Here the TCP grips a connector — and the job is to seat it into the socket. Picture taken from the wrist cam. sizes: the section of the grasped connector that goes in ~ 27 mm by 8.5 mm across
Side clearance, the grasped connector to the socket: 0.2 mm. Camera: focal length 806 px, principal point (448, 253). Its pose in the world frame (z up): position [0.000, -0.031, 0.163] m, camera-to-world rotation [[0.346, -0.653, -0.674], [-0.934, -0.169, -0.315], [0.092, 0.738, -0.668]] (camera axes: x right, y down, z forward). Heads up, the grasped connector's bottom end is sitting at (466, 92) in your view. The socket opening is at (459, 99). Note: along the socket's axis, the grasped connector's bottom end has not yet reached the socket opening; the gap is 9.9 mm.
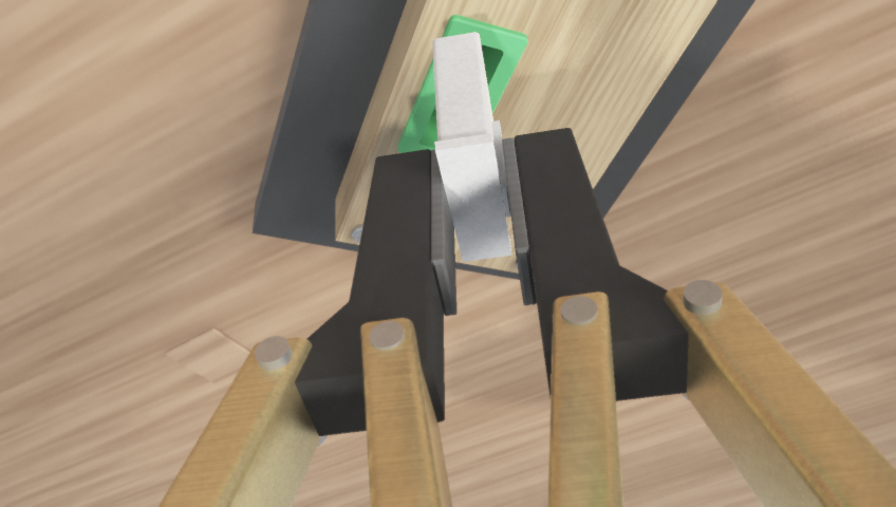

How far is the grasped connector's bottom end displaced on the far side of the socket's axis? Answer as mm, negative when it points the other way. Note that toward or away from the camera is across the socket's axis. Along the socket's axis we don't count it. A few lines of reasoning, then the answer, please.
Leading end at (466, 92), socket at (459, 99)
Gap along the axis ≈ 9.9 mm
Pushed straight in, it lands at (460, 62)
Its miss has a component of 36.6 px toward the camera
Scale that way ≈ 4.05 px/mm
Offset = 36.6 / 4.05 = 9.0 mm
=> -9.0

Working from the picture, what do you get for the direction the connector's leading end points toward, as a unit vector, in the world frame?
[0.07, -0.02, -1.00]

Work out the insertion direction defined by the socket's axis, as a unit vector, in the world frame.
[0.00, 0.00, -1.00]

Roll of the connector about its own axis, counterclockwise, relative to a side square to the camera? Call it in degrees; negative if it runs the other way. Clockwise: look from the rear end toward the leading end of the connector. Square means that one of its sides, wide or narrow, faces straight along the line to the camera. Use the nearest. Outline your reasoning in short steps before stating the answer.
Across its leading end, its midline runs from (444, 96) to (488, 89)
Square to the camera, that would run from (444, 94) to (488, 90)
So it's rolled about 4° counterclockwise
=> 4

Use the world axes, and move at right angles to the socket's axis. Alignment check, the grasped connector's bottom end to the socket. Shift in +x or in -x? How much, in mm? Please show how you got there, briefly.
Move right ≈ -1.5 mm, along [0.49, -0.87, 0.00]
Move away from the camera ≈ 9.0 mm, along [-0.87, -0.49, 0.00]
x: -1.5 × 0.49 + 9.0 × -0.87 = -8.6 mm
=> -x, 8.6 mm

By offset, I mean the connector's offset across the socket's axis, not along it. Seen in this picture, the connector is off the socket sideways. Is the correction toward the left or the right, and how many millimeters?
Toward the left, 1.5 mm

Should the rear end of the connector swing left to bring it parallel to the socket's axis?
No

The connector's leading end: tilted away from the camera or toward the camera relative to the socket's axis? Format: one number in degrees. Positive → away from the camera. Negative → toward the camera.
-3

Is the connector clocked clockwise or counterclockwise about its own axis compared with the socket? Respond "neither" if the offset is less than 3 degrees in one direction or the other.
Counterclockwise

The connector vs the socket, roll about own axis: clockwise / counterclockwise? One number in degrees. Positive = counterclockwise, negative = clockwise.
30

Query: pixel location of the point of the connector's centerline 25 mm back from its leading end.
(474, 188)

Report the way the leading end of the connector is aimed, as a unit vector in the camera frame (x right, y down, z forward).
[-0.05, -0.78, 0.63]

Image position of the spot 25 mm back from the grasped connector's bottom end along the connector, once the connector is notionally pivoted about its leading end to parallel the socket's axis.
(482, 181)
